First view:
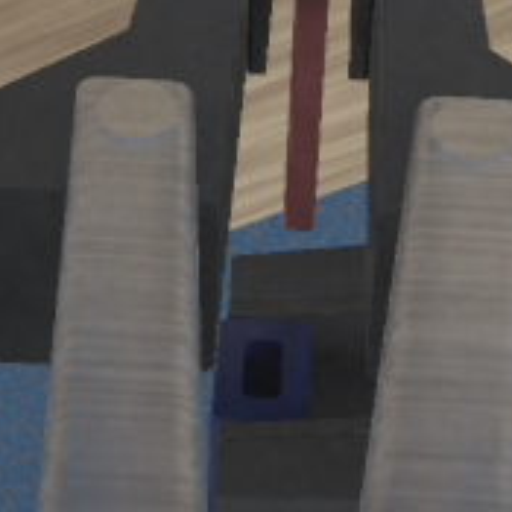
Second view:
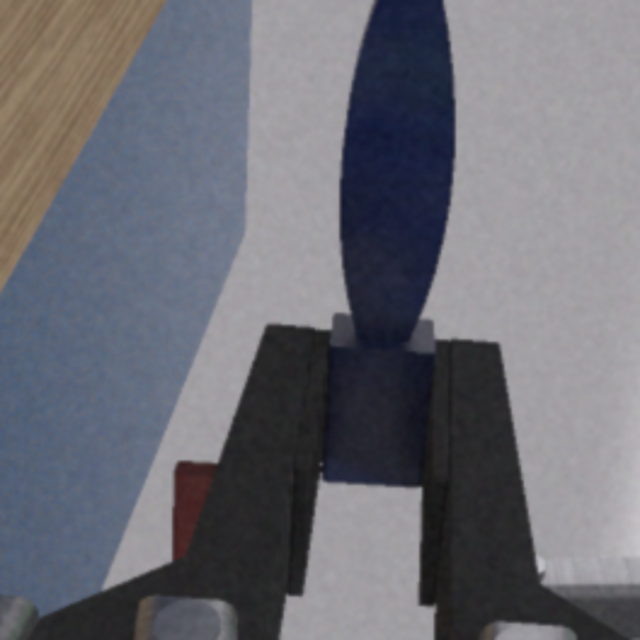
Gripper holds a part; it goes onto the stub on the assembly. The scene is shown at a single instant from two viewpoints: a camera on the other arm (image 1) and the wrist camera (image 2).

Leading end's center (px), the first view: (262, 368)
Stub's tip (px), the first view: (299, 208)
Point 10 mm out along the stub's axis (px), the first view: (294, 286)
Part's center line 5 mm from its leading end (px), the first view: (260, 409)
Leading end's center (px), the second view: (372, 467)
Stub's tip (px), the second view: (200, 469)
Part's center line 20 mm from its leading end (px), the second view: (386, 287)
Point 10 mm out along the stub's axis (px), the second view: (203, 379)
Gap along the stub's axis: 0 mm
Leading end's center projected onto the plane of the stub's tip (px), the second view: (372, 468)
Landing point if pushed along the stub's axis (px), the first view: (262, 366)

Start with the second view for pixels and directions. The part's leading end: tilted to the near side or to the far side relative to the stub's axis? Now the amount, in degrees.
0.0 deg

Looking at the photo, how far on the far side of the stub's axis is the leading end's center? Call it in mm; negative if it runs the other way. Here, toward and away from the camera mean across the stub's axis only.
1

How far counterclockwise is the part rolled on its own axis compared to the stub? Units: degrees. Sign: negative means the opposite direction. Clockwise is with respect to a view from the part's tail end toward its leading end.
0.0

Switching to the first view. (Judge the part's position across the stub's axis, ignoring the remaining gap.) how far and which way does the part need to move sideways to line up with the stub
2 mm right

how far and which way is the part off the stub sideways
2 mm left
